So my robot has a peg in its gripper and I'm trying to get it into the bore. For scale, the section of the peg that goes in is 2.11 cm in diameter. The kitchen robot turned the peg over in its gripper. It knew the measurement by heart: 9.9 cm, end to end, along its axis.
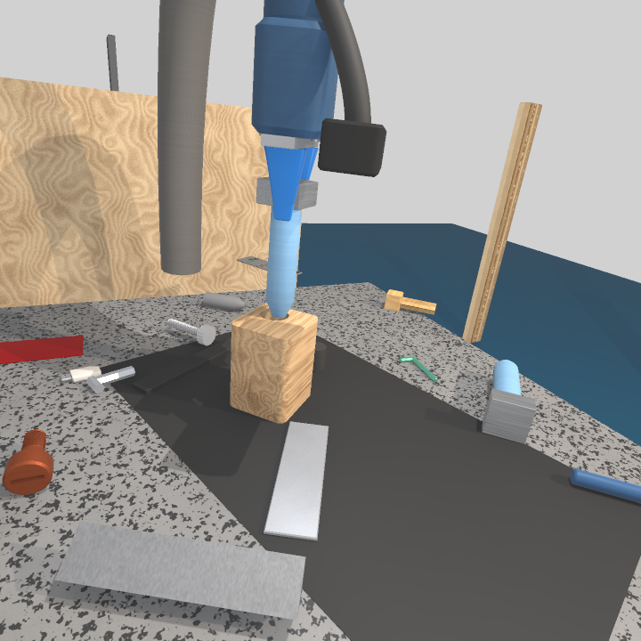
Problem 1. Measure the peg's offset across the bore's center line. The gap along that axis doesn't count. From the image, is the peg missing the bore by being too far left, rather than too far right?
No
